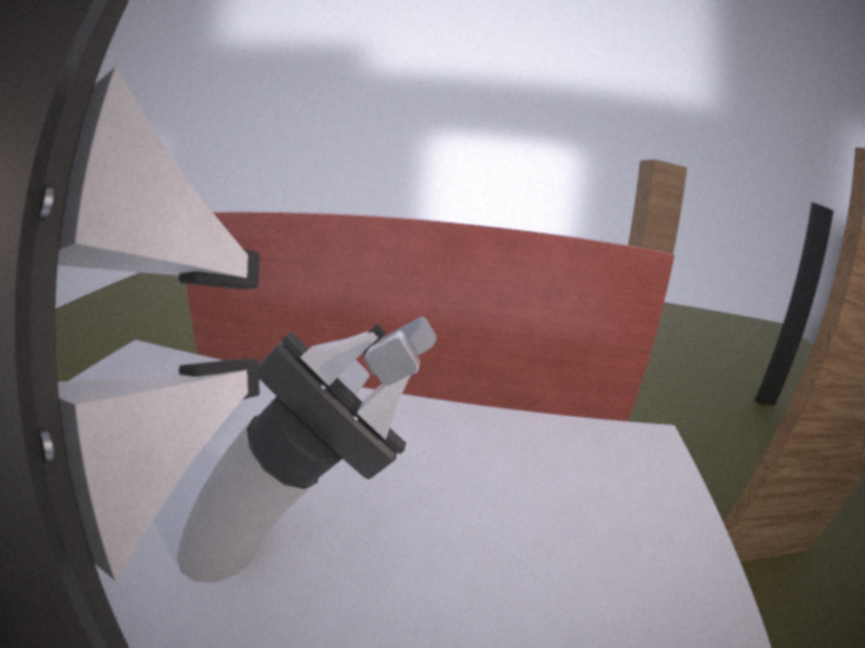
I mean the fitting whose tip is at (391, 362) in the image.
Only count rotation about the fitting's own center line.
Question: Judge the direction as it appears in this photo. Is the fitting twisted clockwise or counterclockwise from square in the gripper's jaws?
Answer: Clockwise
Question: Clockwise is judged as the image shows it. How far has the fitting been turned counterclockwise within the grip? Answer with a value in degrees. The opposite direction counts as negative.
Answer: -14
